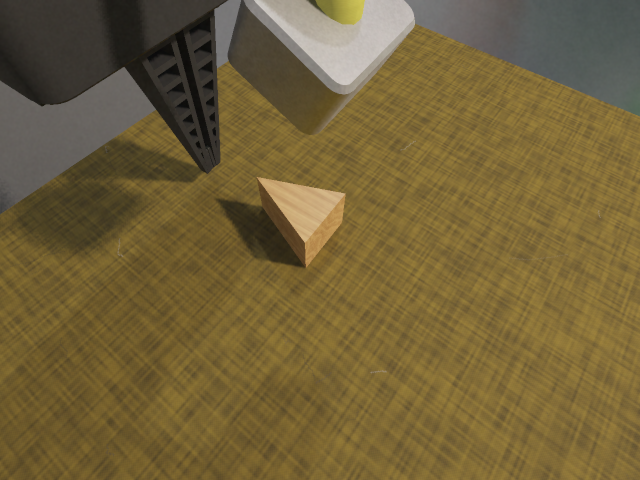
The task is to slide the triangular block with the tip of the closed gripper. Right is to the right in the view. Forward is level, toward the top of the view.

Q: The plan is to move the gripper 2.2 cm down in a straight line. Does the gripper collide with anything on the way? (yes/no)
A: yes
